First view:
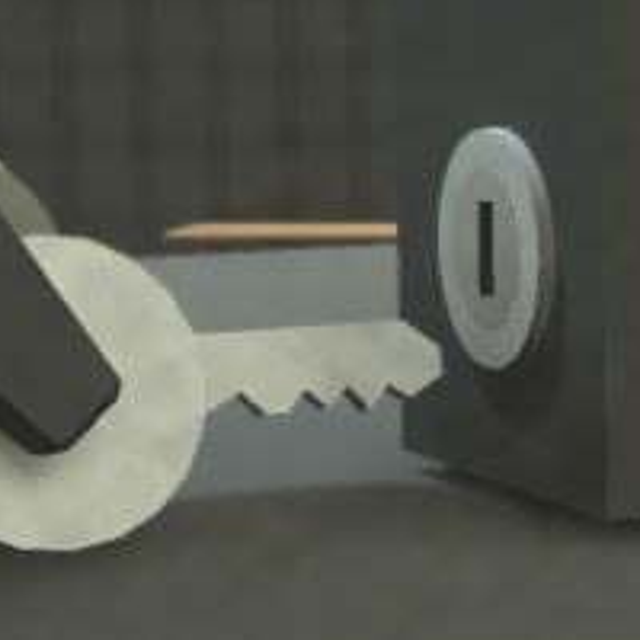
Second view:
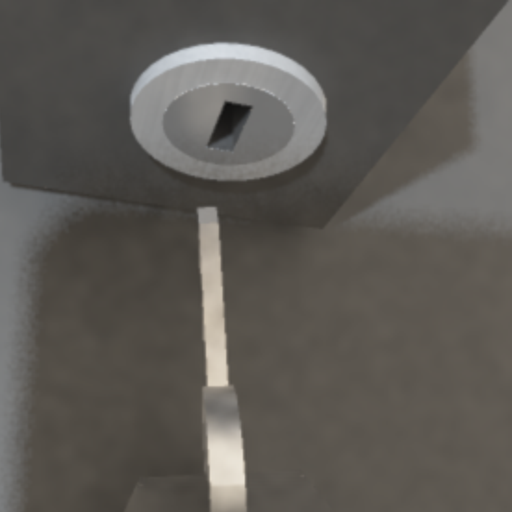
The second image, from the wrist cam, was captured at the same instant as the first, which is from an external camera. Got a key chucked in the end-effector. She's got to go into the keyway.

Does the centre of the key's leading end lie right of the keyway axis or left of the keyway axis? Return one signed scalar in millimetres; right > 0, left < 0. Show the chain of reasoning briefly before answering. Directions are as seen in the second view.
Leading end at (206, 212), keyway at (228, 127)
Gap along the axis ≈ 4.4 mm
Pushed straight in, it lands at (206, 174)
Its miss has a component of 21.7 px left
Scale that way ≈ 9.78 px/mm
Offset = 21.7 / 9.78 = 2.2 mm
=> -2.2
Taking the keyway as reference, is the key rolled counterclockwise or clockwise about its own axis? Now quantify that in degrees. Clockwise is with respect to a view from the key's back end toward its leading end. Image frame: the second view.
Counterclockwise, 12°
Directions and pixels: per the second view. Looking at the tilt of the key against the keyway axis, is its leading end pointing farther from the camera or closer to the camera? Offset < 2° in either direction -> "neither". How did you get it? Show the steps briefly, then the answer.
If it were straight, the key would be seen about 61° from end-on
It's seen about 62° from end-on
Its back end leans 62 - 61 = 1° farther from the camera, so its leading end points closer to the camera
=> neither
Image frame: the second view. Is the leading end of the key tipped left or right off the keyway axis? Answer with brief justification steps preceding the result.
Leading end at (206, 212)
30 mm back along its center line: (222, 489)
If it were straight, that would be at (204, 489)
The difference has a component of 17.8 px right
At about 9.99 px/mm, that's 17.8 / 9.99 = 1.8 mm
Its back end leans asin(1.8 / 30) = 3° that way, so its leading end points left
=> Left
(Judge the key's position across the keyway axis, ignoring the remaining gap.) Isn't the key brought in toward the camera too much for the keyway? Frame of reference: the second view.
No
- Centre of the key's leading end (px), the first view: (435, 361)
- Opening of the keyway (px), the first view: (486, 249)
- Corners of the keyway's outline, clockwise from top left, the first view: (478, 200), (492, 201), (494, 298), (479, 295)
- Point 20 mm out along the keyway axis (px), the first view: (242, 262)
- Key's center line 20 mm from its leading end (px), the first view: (193, 381)
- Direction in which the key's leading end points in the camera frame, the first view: [0.84, -0.07, 0.54]
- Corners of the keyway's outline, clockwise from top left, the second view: (224, 100), (253, 105), (232, 151), (206, 147)
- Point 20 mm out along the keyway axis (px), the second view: (228, 323)
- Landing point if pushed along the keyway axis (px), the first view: (487, 357)
